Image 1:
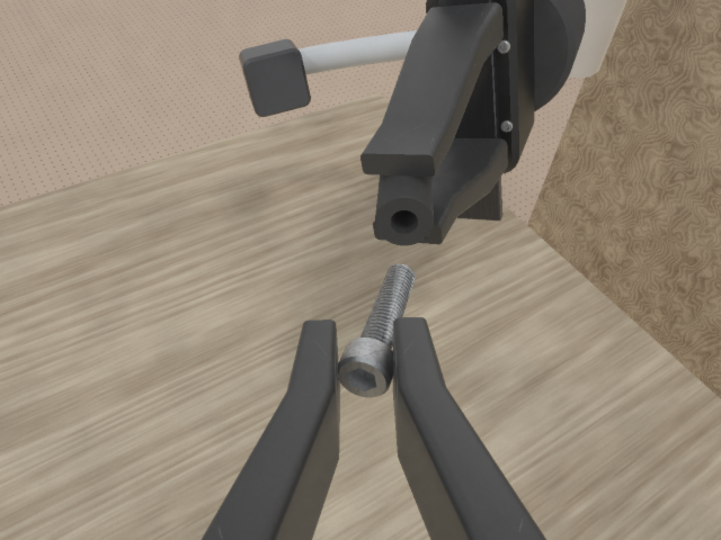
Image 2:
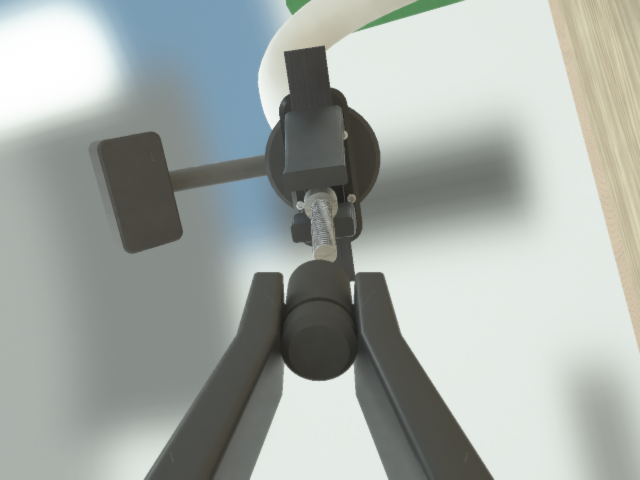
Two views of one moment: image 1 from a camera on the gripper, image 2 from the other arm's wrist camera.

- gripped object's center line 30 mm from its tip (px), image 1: (373,349)
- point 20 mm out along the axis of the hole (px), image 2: (319,261)
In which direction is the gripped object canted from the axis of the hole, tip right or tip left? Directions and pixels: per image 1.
right
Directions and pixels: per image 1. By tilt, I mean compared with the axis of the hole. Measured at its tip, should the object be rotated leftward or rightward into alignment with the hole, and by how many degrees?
Leftward, 11°
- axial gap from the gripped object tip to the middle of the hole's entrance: 23.8 mm
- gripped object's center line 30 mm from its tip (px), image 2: (321,211)
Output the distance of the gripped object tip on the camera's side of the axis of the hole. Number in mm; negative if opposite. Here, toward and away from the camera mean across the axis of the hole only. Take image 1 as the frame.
-2.0
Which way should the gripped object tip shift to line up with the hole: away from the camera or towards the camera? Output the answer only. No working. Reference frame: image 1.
towards
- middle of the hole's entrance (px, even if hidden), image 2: (319,288)
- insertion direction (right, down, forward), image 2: [0.00, 0.33, -0.94]
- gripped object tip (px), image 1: (401,275)
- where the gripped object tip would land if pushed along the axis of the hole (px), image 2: (325,286)
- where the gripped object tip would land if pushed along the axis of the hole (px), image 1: (403,227)
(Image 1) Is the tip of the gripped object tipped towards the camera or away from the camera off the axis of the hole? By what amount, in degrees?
0 degrees
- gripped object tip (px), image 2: (325,255)
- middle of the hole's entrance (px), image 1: (404,222)
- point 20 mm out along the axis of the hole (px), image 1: (402,260)
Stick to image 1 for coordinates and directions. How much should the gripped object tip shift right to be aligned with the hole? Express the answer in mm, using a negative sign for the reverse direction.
0.2
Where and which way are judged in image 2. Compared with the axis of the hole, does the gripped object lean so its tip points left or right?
right
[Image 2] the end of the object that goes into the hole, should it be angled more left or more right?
left
